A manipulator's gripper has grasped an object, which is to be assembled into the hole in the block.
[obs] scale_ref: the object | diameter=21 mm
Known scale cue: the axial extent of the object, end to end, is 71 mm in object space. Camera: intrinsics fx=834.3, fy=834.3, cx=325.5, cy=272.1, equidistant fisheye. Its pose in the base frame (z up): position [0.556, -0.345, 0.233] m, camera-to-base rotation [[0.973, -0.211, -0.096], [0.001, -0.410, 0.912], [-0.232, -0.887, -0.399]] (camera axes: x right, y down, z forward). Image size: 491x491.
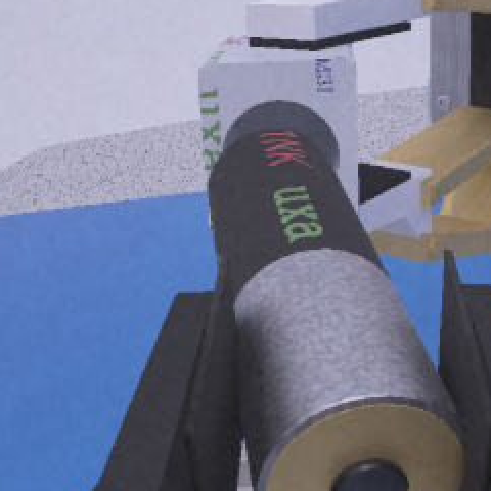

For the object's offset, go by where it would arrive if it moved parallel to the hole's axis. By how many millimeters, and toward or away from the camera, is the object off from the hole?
2.5 mm toward the camera.
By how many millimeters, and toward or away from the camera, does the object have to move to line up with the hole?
2.5 mm away from the camera.
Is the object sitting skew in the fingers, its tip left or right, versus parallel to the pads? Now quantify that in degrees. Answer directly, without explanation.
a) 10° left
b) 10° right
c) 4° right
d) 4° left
a
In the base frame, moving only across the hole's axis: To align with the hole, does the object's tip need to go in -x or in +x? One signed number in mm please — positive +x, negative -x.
-0.6
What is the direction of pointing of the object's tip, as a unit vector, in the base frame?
[-0.16, 0.98, 0.12]
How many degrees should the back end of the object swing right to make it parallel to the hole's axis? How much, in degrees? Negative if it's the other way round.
-11
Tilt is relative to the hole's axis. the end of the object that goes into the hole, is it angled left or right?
left
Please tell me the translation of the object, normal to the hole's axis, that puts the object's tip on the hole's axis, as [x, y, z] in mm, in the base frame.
[-0.6, 0.0, -2.4]
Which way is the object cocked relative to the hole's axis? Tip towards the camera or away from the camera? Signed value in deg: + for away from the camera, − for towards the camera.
-3
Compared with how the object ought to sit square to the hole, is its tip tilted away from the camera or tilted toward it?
Toward it
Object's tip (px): (271, 188)
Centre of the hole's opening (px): (280, 158)
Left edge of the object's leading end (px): (208, 181)
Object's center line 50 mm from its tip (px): (327, 363)
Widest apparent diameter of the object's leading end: 128 px
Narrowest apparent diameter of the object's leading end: 116 px
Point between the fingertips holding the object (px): (338, 338)
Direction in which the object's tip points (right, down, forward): [-0.18, -0.48, 0.86]
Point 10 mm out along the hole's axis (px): (277, 173)
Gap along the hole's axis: 26.8 mm
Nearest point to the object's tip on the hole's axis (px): (271, 203)
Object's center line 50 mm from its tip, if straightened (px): (242, 332)
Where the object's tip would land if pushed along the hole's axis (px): (280, 146)
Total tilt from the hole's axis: 12°
